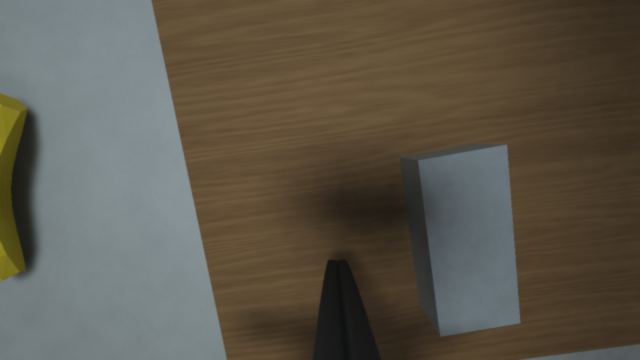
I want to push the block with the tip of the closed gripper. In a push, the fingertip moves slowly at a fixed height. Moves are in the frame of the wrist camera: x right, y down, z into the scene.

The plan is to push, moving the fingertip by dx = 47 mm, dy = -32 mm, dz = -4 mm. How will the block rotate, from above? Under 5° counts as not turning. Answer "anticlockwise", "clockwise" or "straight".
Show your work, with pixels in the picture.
The push goes from (336, 264) to (444, 194).
In the picture, it goes mostly right.
The center of mass is at (456, 235). Projected to the push's height, it's at (464, 240).
The push's line passes above the center of mass.
Pushing right, above the center of mass, turns it clockwise.
Answer: clockwise
